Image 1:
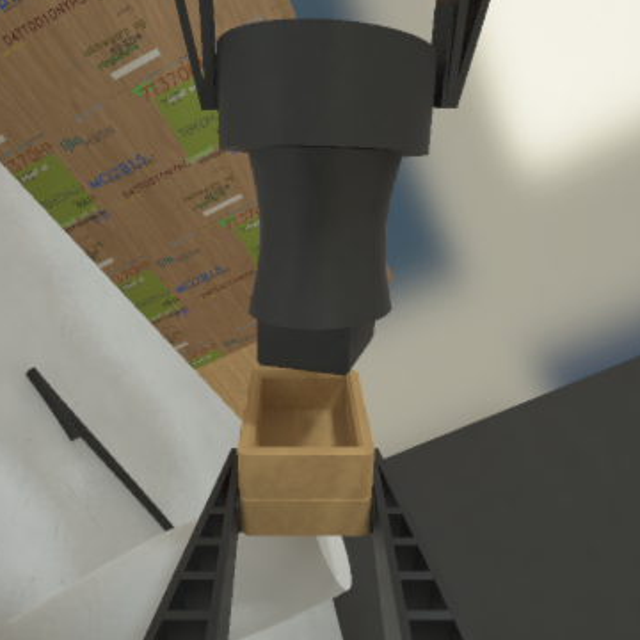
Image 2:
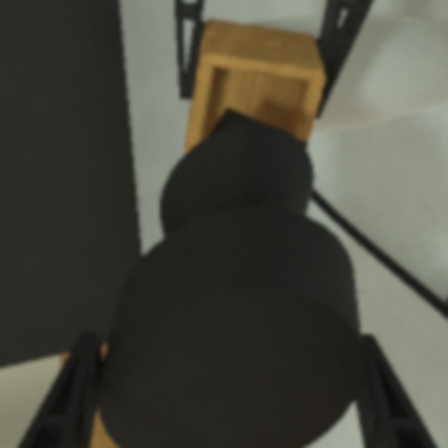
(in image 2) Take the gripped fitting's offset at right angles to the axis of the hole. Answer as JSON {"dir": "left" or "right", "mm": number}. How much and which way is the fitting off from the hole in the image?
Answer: {"dir": "left", "mm": 3.7}

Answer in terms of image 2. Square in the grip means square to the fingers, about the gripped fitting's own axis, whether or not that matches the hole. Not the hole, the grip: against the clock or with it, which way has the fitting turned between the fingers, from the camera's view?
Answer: with

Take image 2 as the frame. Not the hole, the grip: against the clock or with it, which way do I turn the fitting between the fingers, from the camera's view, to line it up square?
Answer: against

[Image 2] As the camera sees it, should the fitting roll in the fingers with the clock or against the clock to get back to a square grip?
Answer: against the clock

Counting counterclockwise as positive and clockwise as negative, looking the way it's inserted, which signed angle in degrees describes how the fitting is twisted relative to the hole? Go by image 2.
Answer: -17.8°

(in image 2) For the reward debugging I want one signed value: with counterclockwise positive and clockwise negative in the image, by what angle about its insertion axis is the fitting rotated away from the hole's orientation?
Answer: -17.8°

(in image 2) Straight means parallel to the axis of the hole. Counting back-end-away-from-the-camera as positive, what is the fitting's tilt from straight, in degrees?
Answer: 7.4 degrees

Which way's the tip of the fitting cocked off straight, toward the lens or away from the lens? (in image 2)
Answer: Toward

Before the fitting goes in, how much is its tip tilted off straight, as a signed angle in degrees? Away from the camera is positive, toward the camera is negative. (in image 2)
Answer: -7.4°

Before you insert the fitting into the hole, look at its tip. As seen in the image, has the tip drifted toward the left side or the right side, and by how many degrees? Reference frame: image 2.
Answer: The right side, 2.8 degrees

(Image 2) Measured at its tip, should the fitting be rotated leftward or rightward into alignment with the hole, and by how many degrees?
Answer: Leftward, 2.8°
